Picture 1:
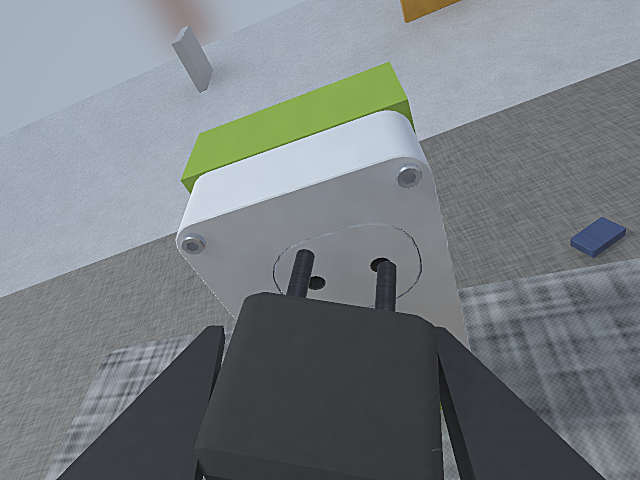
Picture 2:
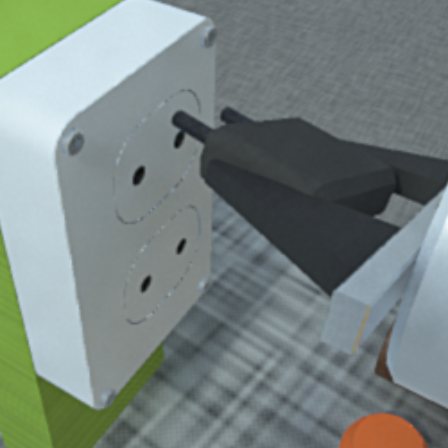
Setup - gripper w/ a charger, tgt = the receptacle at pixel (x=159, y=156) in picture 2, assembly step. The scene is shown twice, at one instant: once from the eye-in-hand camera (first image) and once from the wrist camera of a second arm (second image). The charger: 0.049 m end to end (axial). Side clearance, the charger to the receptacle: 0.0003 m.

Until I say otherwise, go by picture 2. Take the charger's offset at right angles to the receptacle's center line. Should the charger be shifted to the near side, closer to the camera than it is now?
No
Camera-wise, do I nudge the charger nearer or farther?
farther
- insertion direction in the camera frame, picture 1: [-0.03, -0.66, 0.75]
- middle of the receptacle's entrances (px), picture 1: x=347, y=274
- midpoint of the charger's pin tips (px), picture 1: x=346, y=259
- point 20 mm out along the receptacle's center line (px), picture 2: x=222, y=183
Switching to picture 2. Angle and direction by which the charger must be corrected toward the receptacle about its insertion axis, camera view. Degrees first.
23° counterclockwise
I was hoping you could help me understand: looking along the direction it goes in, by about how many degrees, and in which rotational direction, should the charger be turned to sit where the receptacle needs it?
23° counterclockwise
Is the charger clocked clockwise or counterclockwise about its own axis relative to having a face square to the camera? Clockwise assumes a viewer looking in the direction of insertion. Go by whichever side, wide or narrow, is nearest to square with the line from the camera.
counterclockwise
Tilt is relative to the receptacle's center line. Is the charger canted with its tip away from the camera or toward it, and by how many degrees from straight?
Tip away from the camera, 8°
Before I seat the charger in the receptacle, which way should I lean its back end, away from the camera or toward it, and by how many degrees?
Away from the camera, by 8 degrees.
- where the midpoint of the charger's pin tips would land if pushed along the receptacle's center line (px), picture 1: x=342, y=230
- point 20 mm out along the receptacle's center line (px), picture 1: x=354, y=334
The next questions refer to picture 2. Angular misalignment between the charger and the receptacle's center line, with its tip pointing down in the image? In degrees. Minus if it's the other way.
-8
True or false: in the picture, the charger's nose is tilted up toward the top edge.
True
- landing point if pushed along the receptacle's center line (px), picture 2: x=166, y=101
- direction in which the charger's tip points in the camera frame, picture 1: [0.15, -0.71, 0.69]
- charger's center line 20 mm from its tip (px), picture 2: x=260, y=150
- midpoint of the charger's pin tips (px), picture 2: x=201, y=115
